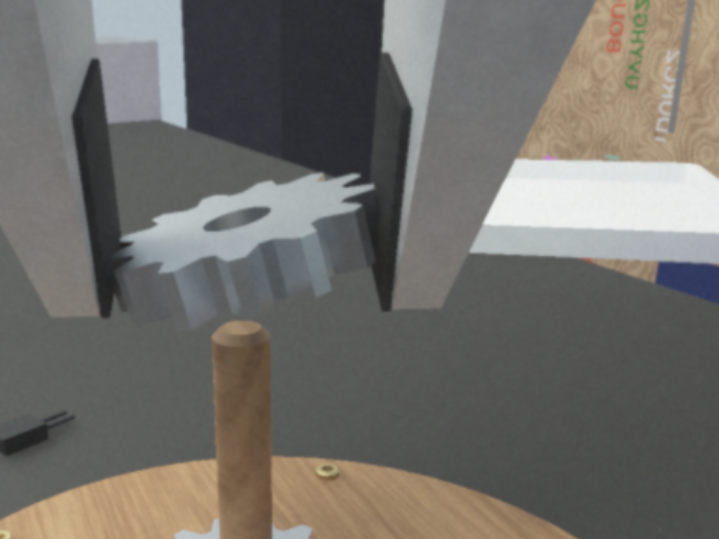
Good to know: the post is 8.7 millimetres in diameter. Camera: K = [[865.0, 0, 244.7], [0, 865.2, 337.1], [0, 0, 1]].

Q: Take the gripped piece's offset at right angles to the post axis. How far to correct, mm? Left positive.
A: 2 mm
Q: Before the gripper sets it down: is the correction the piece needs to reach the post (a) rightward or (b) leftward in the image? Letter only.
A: b
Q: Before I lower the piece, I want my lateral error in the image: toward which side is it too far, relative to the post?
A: The right.
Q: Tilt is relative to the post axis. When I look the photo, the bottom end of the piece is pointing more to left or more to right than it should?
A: right
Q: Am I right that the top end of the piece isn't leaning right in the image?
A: Yes
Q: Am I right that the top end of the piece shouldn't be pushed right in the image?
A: No
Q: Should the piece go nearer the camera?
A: No
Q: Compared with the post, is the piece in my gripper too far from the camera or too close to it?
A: It's too close to the camera.
